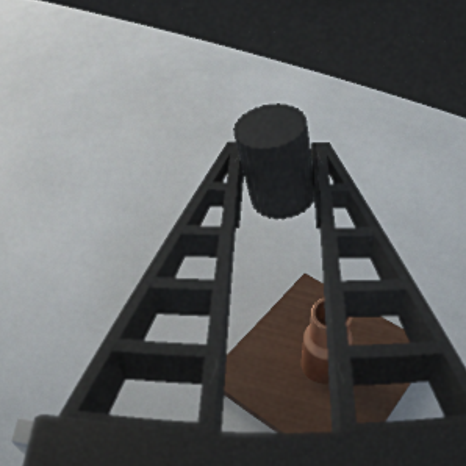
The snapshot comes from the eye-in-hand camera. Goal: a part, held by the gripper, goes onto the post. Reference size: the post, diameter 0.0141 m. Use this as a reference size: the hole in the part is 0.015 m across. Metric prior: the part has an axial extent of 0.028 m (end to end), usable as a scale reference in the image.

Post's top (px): [332, 313]
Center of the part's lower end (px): [283, 195]
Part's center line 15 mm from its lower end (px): [276, 159]
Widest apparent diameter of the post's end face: 42 px
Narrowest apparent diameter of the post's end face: 34 px
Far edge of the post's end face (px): [333, 296]
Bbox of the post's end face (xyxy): [311, 296, 353, 331]
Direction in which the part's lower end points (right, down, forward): [0.14, 0.76, 0.64]
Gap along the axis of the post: 33.4 mm
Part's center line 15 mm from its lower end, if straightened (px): [284, 158]
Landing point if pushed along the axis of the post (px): [281, 261]
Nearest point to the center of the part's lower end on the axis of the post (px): [342, 249]
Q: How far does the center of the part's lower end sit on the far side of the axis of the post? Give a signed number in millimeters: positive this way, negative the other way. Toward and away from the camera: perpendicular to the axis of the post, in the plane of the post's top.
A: 20.4
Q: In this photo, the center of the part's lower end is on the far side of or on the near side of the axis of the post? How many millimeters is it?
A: 20.4 mm to the far side
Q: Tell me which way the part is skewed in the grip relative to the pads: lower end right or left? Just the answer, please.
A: Right
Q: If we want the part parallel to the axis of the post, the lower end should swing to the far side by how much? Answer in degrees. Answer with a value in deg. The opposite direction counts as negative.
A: -1
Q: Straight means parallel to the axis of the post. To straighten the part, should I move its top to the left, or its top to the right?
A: Top to the right
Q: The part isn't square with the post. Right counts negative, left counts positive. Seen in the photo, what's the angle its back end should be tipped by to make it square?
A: -9°
